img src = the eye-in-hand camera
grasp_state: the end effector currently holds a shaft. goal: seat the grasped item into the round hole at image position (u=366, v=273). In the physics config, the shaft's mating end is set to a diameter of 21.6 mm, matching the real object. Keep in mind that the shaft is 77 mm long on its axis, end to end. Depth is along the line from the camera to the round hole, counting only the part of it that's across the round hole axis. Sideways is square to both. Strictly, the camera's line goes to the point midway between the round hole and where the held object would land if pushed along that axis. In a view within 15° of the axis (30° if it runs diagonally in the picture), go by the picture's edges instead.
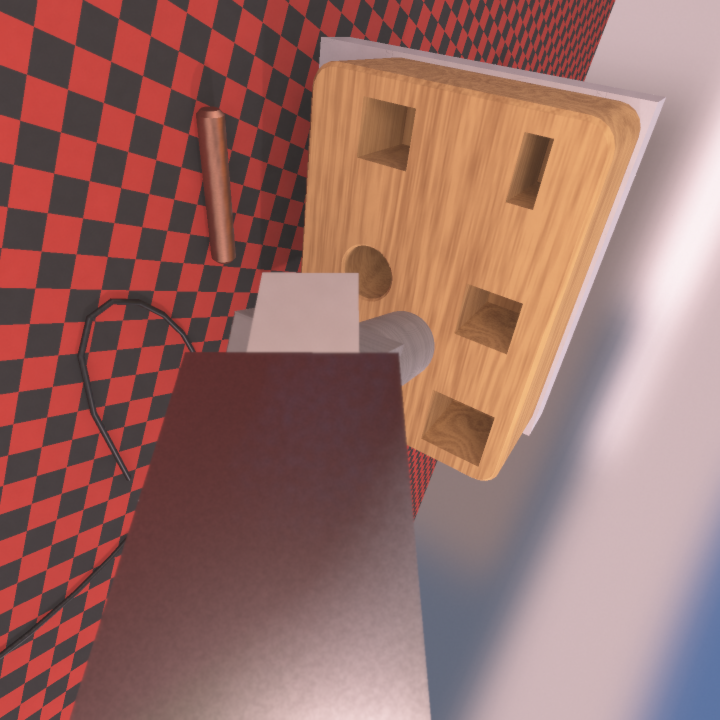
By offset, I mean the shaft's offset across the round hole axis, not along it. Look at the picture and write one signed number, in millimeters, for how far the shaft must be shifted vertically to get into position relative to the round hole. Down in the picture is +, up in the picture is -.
-27.9 mm
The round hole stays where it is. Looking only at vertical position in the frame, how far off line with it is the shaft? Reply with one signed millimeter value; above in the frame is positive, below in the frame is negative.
-27.9 mm
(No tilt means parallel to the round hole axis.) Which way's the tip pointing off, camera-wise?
Away from the camera.
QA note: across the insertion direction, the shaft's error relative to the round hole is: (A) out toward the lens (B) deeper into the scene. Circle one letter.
A
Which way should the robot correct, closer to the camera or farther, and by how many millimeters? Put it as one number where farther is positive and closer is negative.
+26.2 mm
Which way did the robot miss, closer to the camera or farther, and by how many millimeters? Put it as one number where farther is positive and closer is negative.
-26.2 mm
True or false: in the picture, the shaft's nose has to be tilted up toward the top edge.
True
